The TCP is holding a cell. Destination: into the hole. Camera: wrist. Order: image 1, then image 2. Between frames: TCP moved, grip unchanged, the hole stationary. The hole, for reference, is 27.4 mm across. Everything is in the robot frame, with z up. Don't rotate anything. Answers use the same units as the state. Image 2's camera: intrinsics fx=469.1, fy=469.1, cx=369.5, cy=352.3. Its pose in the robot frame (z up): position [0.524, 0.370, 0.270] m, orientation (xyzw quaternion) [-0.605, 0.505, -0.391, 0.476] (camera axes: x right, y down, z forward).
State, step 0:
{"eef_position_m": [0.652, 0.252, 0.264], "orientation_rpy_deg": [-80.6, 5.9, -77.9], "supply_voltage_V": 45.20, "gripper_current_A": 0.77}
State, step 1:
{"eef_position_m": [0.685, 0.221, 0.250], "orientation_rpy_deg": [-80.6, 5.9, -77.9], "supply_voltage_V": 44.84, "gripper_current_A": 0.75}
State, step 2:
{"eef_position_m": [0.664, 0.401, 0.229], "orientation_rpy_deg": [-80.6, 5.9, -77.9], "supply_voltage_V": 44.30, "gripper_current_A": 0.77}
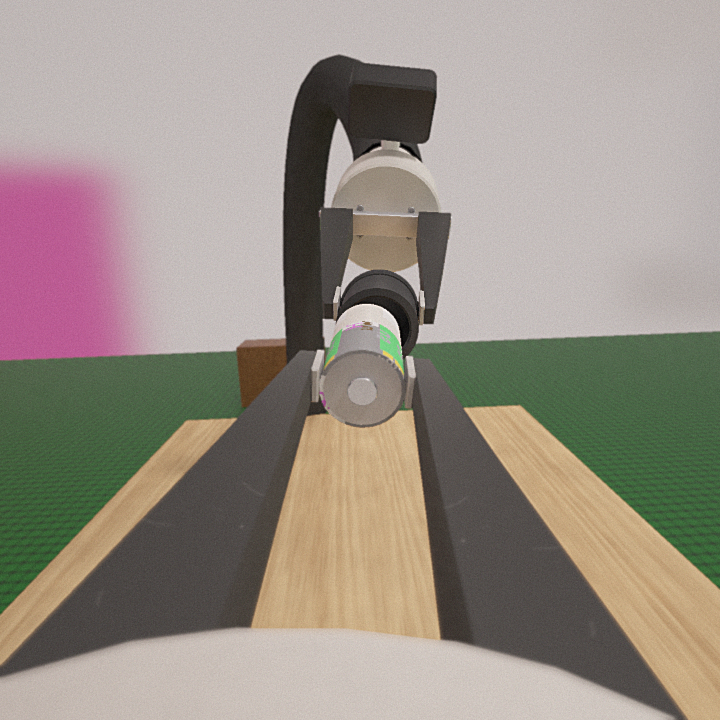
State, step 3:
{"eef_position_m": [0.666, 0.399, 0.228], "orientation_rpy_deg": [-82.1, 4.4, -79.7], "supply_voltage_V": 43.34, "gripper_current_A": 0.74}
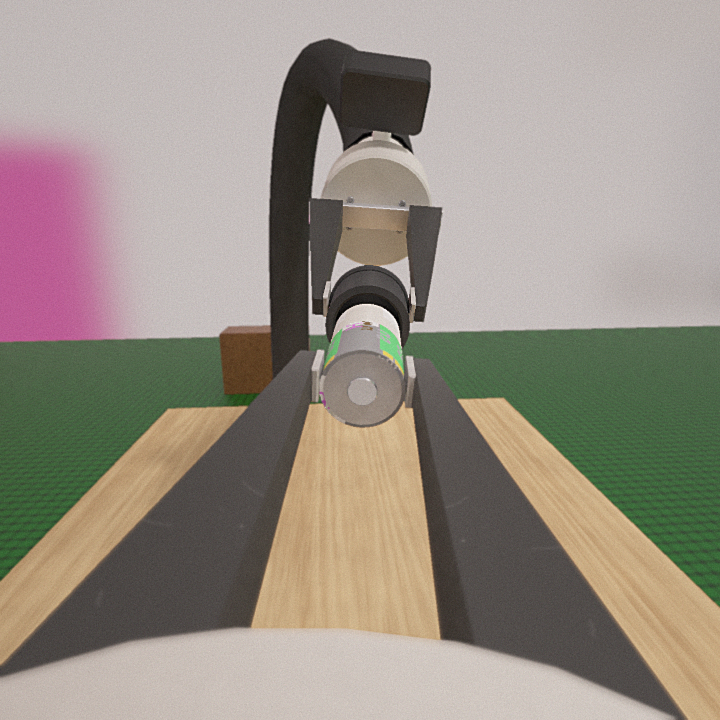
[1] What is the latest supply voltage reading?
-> 43.34 V
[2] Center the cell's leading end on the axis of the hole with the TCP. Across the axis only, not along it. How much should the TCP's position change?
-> [0.000, 0.000, 0.000]
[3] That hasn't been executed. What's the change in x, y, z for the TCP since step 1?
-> [-0.019, 0.178, -0.022]
